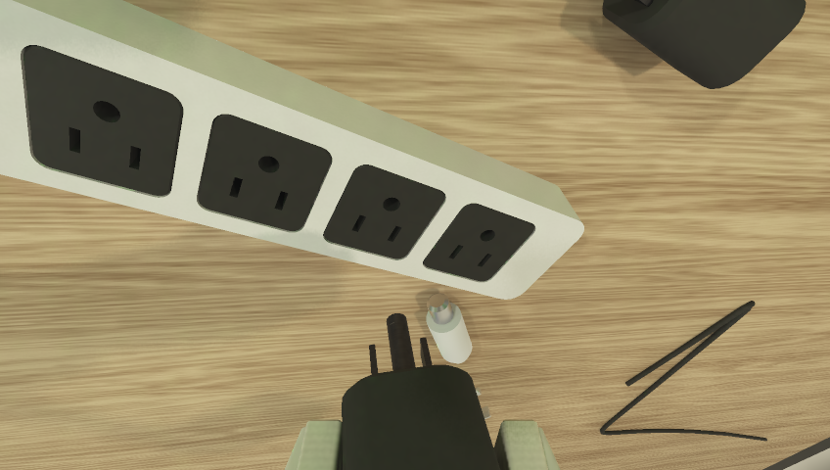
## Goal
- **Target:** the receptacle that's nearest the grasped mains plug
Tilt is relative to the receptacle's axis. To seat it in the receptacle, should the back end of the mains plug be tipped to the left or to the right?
left
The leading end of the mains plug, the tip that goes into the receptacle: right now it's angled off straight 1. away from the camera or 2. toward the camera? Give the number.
1
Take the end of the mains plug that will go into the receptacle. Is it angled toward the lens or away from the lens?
Away from the lens
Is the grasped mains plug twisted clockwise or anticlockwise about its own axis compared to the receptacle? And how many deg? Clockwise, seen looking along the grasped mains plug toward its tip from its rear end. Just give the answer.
28° anticlockwise
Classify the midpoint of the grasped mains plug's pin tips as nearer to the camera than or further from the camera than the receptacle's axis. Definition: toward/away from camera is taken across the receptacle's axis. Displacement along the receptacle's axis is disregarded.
further
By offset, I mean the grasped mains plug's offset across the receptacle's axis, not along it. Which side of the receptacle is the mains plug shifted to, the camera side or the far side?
The far side, 1 mm.
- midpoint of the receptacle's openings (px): (383, 217)
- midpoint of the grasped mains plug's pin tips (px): (397, 334)
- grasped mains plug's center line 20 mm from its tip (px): (409, 412)
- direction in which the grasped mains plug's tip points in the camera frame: [-0.16, -0.59, 0.79]
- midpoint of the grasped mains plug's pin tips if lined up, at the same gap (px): (396, 332)
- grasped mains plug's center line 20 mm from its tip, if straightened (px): (406, 417)
